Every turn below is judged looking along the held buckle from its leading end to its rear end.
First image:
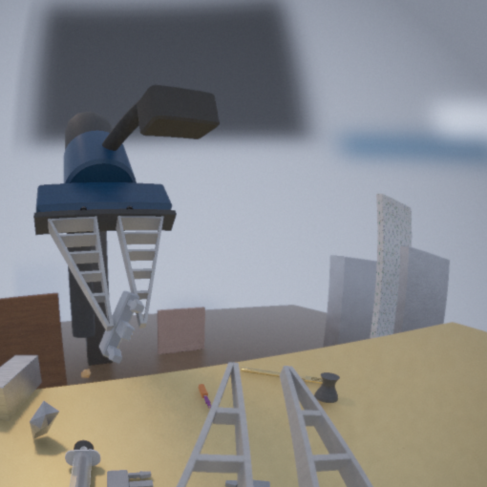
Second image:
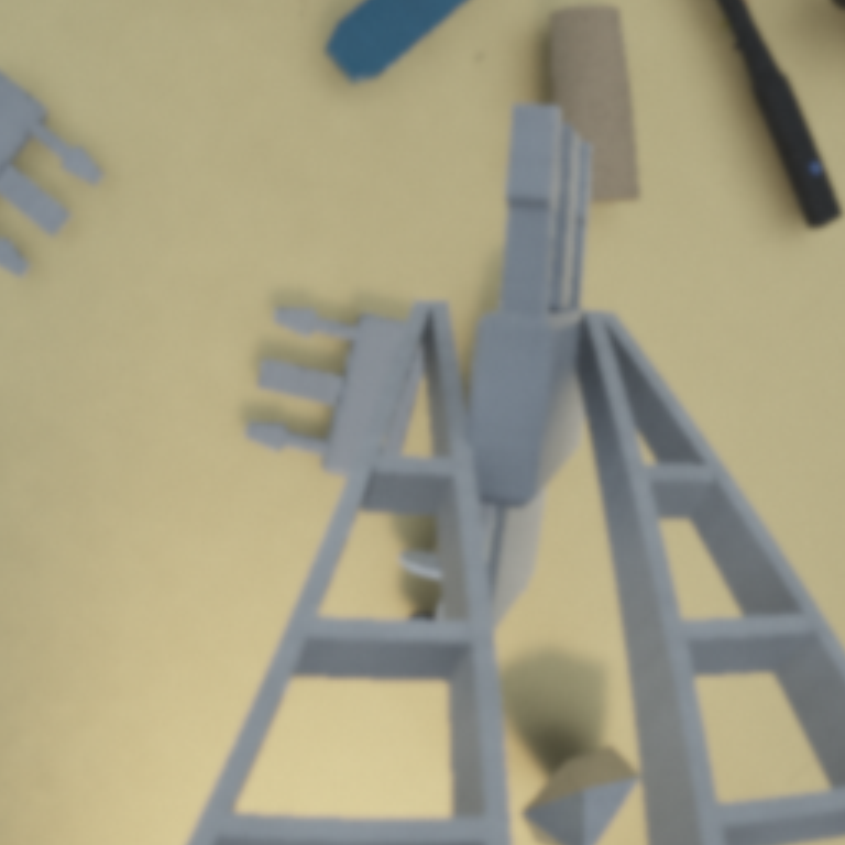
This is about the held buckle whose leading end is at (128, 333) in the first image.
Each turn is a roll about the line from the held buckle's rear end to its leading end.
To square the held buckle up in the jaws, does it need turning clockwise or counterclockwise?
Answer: counterclockwise
